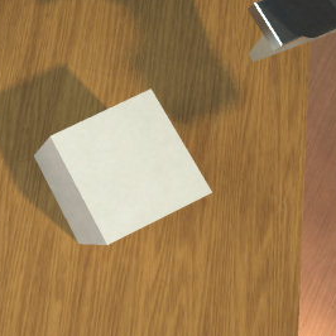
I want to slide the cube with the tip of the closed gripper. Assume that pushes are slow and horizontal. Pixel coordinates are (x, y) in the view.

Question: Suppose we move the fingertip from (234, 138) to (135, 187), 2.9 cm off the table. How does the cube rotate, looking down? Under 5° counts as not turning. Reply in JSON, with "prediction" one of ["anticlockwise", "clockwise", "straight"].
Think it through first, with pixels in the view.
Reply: In the view, it goes mostly left.
The center of mass is at (112, 171).
The push's line passes below the center of mass.
Pushing left, below the center of mass, turns it clockwise.
Answer: {"prediction": "clockwise"}
